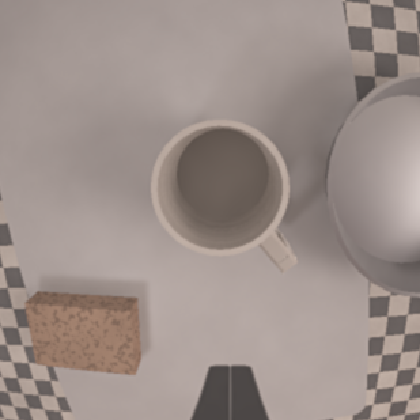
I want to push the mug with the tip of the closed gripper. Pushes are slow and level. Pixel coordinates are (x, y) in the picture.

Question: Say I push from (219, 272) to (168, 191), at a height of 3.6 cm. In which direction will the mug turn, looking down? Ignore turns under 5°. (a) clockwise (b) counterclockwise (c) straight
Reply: a
